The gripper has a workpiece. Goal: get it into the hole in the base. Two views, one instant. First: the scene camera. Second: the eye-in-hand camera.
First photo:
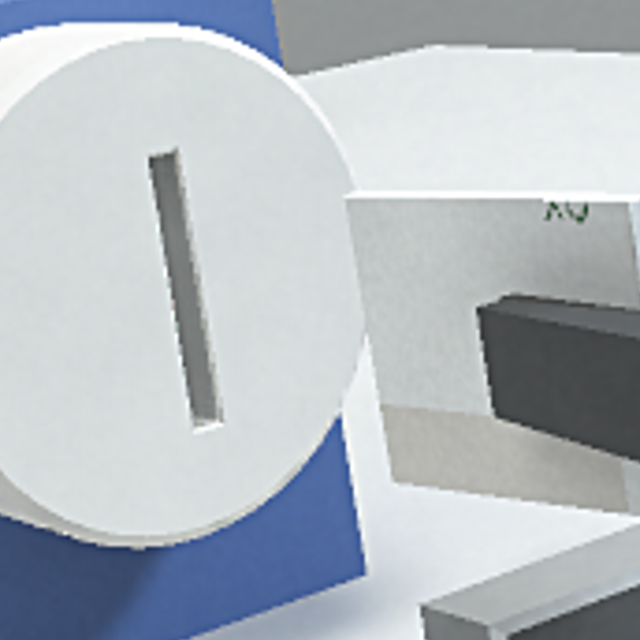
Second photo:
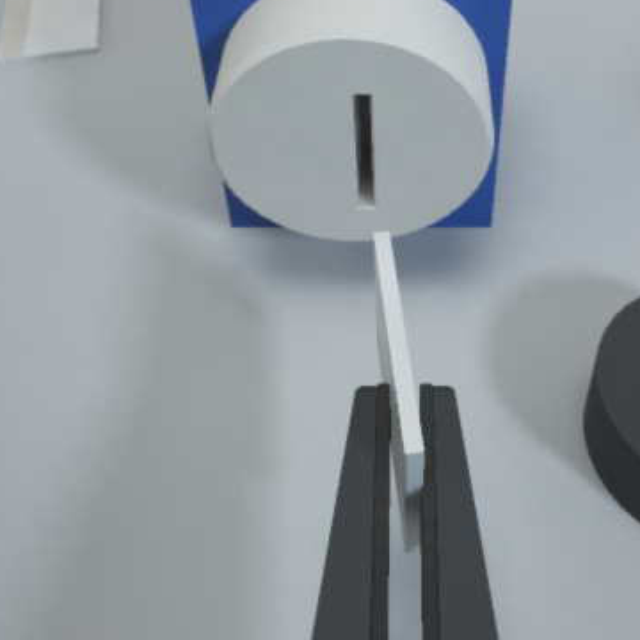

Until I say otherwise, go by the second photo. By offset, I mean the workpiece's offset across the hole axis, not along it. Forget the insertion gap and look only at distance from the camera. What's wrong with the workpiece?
Too far from the camera.
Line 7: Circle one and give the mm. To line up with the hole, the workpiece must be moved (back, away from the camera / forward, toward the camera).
Forward, toward the camera, 3 mm
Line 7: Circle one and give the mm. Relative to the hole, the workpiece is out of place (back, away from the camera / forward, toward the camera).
Back, away from the camera, 3 mm
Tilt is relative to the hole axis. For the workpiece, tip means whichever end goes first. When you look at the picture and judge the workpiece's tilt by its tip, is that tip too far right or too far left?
The tip is too far left.
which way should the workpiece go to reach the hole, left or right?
left
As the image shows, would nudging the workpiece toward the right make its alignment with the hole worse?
Yes
